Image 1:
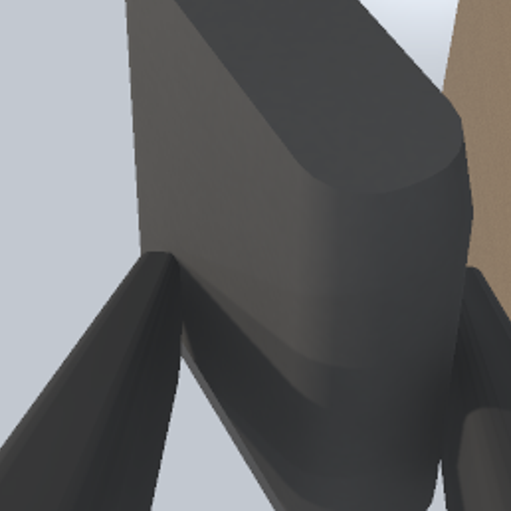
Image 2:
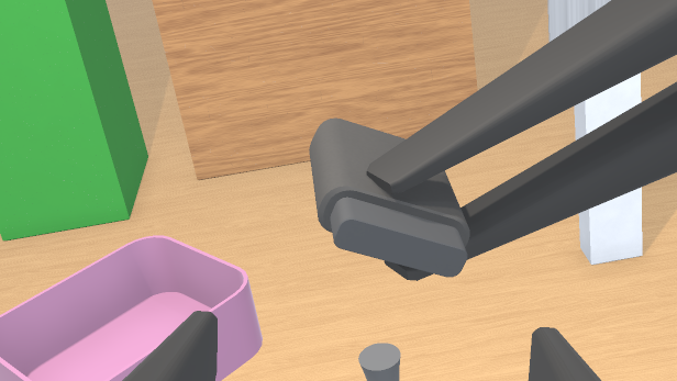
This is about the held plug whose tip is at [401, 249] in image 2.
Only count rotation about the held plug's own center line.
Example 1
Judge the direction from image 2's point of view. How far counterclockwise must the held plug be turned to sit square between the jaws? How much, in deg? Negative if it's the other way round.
32
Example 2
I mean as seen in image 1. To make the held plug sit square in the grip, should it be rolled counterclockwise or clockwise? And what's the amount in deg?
Clockwise, 32°
